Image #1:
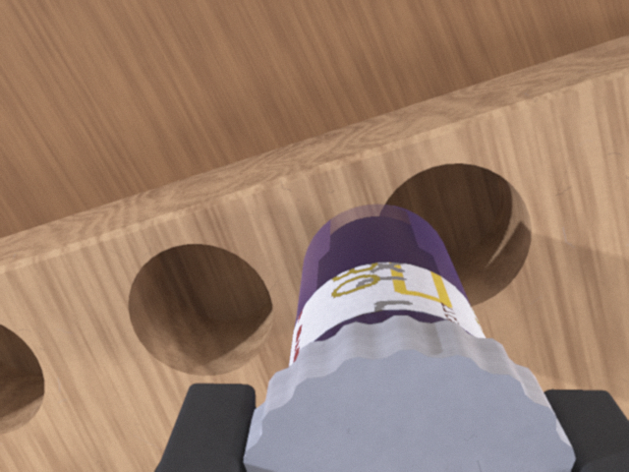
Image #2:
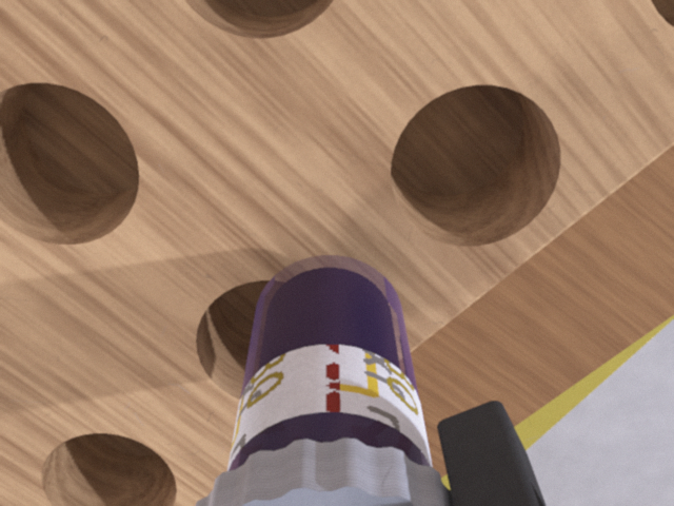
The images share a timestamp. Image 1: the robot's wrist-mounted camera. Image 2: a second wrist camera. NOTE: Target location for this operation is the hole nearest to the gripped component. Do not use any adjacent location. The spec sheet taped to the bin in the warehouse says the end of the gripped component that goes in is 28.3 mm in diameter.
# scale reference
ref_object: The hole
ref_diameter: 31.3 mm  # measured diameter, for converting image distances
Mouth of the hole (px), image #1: (452, 239)
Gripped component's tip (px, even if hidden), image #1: (375, 272)
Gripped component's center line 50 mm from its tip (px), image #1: (396, 427)
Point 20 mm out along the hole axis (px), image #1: (471, 278)
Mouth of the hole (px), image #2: (271, 346)
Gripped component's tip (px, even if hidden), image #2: (329, 318)
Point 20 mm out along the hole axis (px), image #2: (263, 406)
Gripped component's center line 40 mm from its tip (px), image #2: (329, 465)
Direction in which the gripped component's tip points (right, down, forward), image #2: [0.00, -0.44, 0.90]
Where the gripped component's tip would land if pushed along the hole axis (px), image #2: (328, 300)
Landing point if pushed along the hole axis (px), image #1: (373, 259)
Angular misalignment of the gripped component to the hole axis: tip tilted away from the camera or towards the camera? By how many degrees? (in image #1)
0°
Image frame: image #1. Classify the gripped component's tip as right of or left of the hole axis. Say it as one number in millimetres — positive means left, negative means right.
16.3
